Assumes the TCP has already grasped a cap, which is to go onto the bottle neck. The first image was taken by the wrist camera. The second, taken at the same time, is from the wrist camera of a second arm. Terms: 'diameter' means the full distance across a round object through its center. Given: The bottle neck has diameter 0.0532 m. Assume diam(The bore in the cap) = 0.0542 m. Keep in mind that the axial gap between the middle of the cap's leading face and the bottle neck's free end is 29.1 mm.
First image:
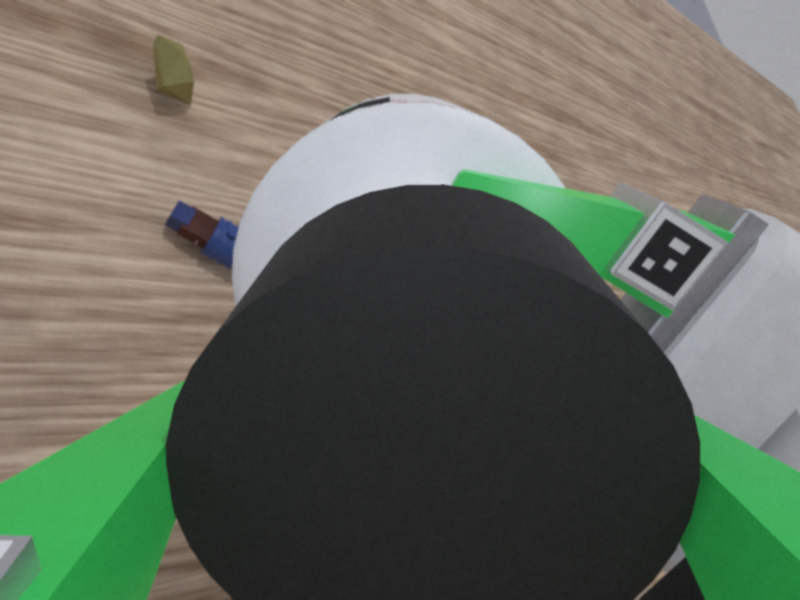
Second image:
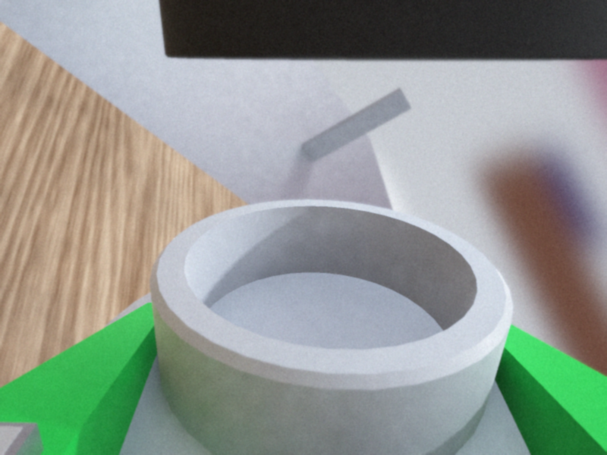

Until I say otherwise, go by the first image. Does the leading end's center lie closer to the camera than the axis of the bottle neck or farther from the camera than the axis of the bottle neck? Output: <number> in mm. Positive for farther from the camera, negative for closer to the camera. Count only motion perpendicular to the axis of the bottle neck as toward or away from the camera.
-6.2

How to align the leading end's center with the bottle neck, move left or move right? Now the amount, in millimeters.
Left, 1.2 mm

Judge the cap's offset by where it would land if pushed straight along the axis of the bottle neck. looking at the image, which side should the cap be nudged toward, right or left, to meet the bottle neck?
left

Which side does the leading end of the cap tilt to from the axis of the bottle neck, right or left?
Right

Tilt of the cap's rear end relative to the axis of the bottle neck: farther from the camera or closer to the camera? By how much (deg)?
Farther, 1°

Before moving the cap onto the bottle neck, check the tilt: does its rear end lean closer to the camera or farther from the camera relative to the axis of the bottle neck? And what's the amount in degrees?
Farther, 1°
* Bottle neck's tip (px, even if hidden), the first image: x=414, y=327
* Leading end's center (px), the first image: x=425, y=369
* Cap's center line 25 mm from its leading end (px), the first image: x=428, y=483
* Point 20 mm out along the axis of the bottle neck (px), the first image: x=418, y=376
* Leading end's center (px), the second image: x=385, y=56
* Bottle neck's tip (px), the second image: x=329, y=256
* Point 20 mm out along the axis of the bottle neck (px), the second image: x=339, y=126
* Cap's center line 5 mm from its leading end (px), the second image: x=388, y=15
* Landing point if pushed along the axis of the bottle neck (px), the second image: x=363, y=249
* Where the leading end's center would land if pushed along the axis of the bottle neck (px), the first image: x=416, y=299

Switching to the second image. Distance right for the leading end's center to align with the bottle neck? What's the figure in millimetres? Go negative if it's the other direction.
-5.2

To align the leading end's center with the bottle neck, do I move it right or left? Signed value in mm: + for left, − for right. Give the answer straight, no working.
5.2
